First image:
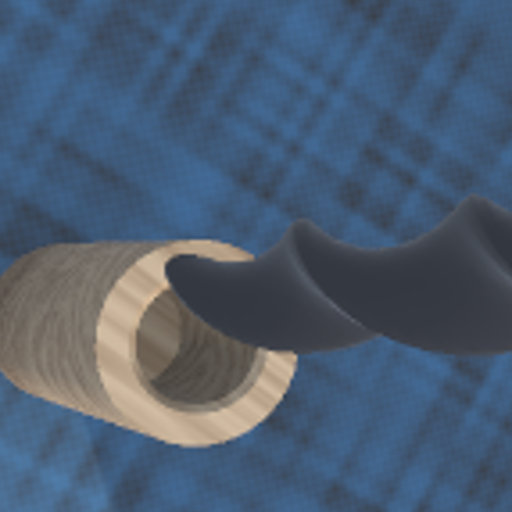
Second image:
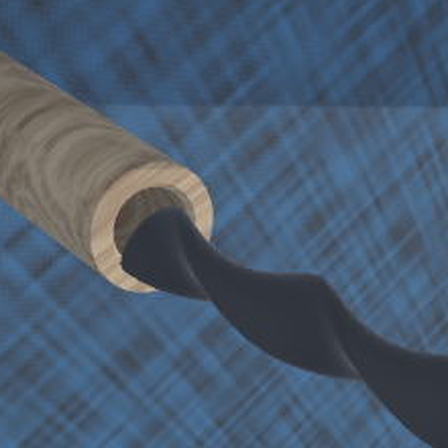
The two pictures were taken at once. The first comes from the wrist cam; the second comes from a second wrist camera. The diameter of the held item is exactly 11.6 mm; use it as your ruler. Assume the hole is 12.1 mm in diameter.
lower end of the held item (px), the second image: (150, 239)
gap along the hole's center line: 6 mm
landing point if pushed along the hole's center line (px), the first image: (199, 289)
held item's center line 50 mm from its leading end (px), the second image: (400, 371)

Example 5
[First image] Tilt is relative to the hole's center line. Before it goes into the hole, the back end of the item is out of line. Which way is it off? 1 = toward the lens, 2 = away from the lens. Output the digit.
2

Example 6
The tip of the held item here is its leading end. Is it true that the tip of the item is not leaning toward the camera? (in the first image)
No
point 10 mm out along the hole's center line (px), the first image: (230, 347)
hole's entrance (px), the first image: (199, 342)
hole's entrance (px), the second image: (154, 229)

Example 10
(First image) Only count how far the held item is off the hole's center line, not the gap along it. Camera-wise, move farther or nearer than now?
Farther

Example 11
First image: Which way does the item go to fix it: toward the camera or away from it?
Away from the camera, 1 mm.
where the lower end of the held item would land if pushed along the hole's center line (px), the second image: (124, 221)

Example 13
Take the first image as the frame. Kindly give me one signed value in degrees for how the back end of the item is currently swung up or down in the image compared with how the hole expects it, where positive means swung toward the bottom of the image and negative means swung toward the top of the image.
-3°

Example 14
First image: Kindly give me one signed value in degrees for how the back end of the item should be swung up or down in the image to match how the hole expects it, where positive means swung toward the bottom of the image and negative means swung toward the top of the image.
+3°
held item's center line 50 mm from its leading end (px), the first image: (489, 274)
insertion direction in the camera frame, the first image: [-0.48, 0.00, 0.88]
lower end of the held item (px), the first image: (218, 291)
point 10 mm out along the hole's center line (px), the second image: (195, 257)

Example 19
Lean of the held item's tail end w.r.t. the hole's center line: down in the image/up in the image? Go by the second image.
up

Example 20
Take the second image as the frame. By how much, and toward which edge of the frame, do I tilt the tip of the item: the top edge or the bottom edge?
5° toward the top edge
